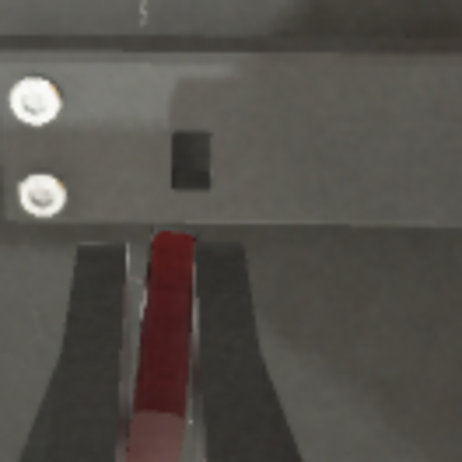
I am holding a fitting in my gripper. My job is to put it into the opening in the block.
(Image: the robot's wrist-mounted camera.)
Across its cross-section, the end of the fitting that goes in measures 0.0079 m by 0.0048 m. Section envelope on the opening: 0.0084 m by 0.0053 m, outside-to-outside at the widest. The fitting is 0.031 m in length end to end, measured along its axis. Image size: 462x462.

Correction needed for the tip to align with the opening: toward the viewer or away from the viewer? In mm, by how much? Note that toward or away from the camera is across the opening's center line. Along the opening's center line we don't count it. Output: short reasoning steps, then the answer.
Tip at (171, 256), opening at (192, 161)
Gap along the axis ≈ 28.4 mm
Pushed straight in, it lands at (174, 131)
Its miss has a component of 30.1 px toward the viewer
Scale that way ≈ 7.05 px/mm
Offset = 30.1 / 7.05 = 4.3 mm
So: Away, 4.3 mm

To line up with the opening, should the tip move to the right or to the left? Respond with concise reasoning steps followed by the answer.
Tip at (171, 256), opening at (192, 161)
Gap along the axis ≈ 28.4 mm
Pushed straight in, it lands at (174, 131)
Its miss has a component of 18.1 px to the left
Scale that way ≈ 7.88 px/mm
Offset = 18.1 / 7.88 = 2.3 mm
So: Right

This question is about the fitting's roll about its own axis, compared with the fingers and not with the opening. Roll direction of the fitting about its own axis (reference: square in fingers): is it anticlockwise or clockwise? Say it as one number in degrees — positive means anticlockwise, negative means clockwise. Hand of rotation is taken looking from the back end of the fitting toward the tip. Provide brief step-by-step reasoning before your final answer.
Across its tip, its midline runs from (148, 253) to (194, 259)
Square in the fingers, that would run from (148, 255) to (194, 257)
So it's rolled about 6° clockwise
So: -6

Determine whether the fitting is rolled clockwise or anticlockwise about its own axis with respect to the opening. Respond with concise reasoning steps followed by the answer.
Across its tip, its midline runs from (148, 253) to (194, 259)
Matched to the opening, that would run from (148, 255) to (194, 257)
So it's rolled about 6° clockwise
So: Clockwise
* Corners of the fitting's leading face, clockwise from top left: (152, 222), (199, 228), (189, 289), (145, 283)
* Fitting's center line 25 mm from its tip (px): (155, 422)
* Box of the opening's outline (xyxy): [171, 131, 214, 190]
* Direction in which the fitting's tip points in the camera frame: [0.06, -0.63, 0.77]
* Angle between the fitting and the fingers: 5 degrees
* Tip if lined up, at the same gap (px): (193, 289)
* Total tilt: 3 degrees
